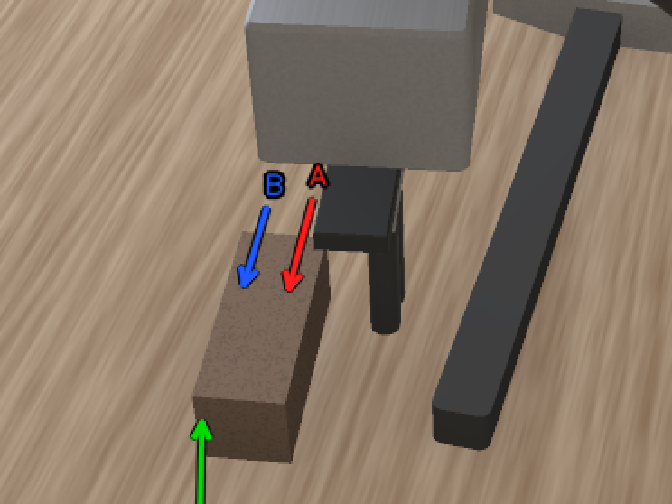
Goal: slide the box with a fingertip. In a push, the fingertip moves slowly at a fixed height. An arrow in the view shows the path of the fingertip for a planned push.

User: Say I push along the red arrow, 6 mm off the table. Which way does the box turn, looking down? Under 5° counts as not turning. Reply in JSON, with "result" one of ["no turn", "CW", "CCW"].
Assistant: {"result": "no turn"}
